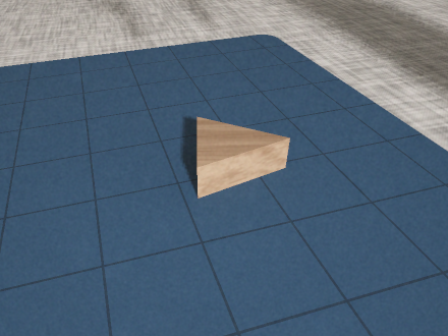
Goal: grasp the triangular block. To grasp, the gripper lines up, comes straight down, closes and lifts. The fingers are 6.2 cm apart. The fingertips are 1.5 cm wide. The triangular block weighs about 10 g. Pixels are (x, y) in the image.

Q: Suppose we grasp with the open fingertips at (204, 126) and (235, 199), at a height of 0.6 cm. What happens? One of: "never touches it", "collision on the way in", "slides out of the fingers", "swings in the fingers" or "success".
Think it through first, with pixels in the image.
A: Way in: clear.
The fingers overlap it by 1.1 cm from their tips.
Width at the pads: 4.1 cm
Once gripped, the pads press on it about 10° from head-on.
Weight: about 10 g
Center of mass: (227, 154), 0.7 cm horizontally from the middle of where it's gripped
The pads can hold that.
Answer: success
